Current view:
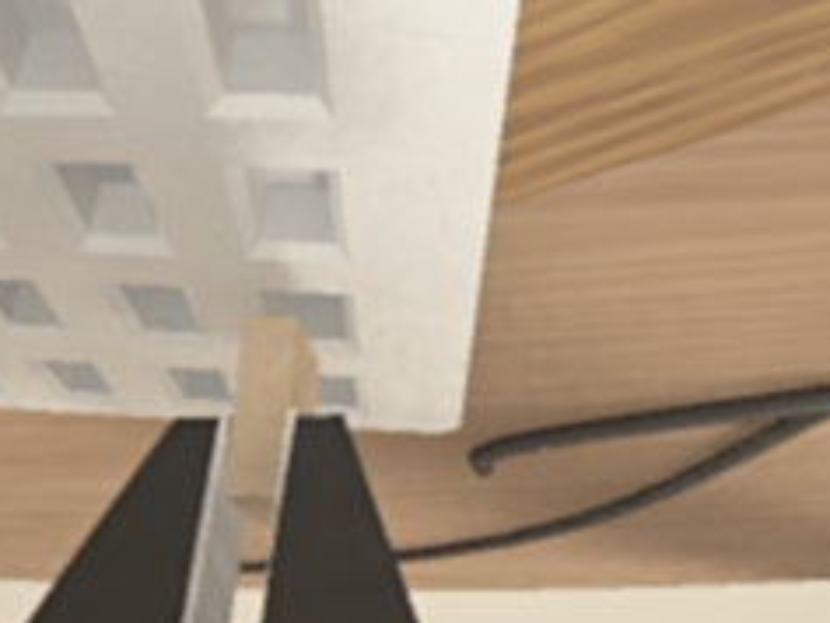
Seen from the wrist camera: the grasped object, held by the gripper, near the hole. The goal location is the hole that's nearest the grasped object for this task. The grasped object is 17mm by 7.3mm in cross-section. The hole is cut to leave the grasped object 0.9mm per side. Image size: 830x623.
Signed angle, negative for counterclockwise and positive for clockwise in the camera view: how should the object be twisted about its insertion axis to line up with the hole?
5°

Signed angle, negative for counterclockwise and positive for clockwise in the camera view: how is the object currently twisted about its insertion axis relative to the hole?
-5°

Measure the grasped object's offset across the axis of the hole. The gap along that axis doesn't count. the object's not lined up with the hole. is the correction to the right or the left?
to the right

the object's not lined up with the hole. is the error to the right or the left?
to the left

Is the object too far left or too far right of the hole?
left
